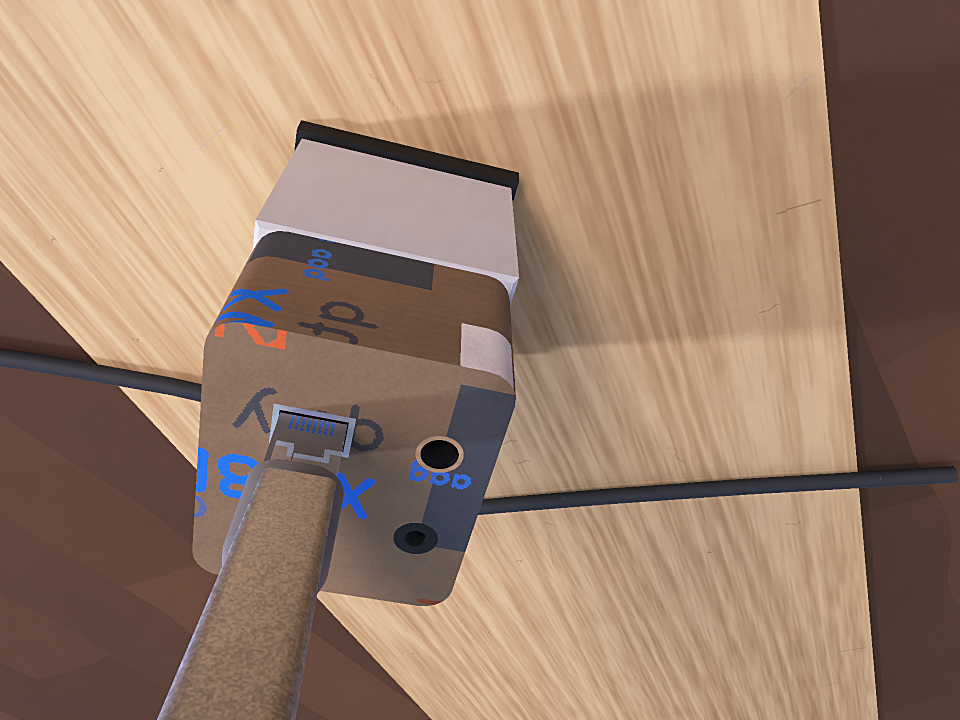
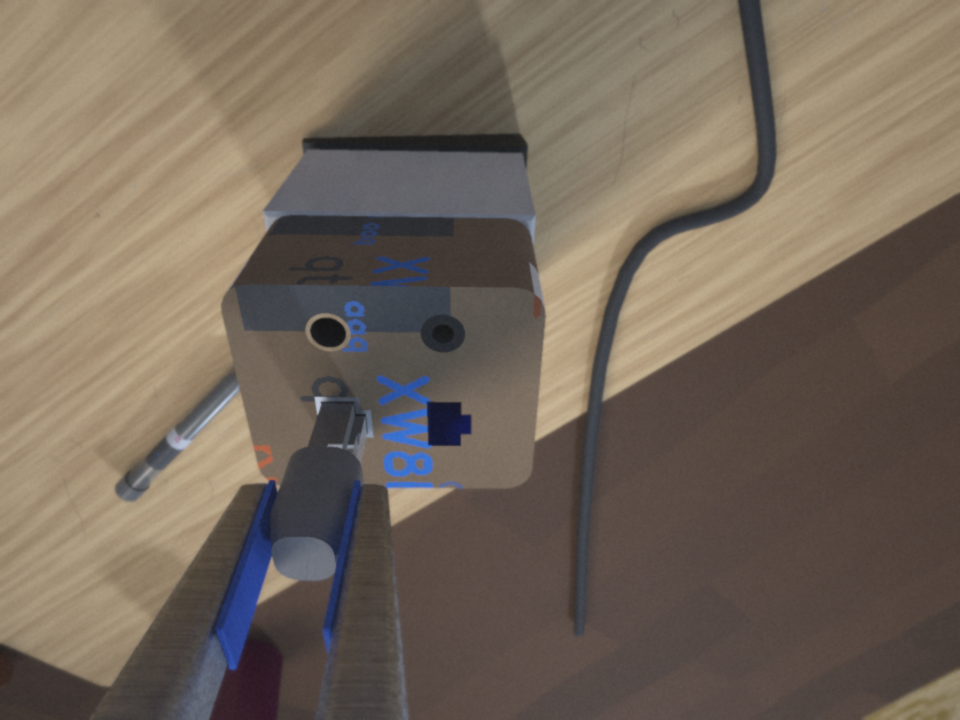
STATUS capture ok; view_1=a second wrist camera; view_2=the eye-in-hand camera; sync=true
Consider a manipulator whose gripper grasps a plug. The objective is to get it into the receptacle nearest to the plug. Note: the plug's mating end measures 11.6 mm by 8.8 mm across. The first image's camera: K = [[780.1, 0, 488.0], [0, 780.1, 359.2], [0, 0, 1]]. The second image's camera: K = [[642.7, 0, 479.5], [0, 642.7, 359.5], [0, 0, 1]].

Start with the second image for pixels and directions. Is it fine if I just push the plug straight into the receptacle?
Yes. It's lined up and straight, so push it straight in.
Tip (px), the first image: (311, 432)
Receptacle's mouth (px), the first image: (312, 431)
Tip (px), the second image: (340, 423)
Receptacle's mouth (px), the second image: (340, 423)
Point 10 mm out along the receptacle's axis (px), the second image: (331, 455)
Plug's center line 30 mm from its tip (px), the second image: (310, 534)
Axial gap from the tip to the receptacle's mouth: 0 mm
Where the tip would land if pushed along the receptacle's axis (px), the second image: (340, 423)
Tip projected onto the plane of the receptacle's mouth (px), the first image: (312, 431)
